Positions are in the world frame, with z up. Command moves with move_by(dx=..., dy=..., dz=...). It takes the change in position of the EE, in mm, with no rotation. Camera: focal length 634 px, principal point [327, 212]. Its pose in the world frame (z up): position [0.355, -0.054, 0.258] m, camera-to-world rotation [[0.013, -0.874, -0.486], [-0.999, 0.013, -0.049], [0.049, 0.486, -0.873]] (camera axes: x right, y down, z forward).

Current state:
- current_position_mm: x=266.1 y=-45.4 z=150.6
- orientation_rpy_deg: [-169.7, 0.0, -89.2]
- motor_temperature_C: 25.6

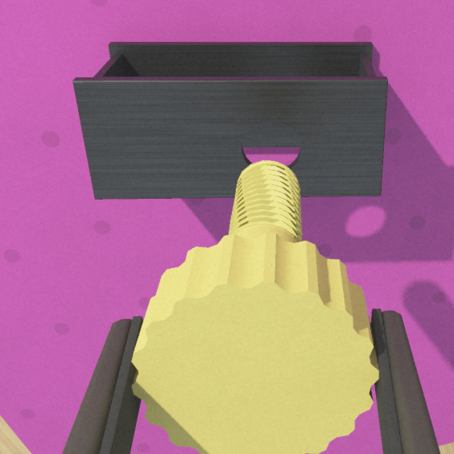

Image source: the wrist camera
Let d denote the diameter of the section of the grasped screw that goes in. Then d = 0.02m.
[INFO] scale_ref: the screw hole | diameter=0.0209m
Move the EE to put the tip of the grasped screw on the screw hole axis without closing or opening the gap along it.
move_by(dx=0.0, dy=0.0, dz=0.0)
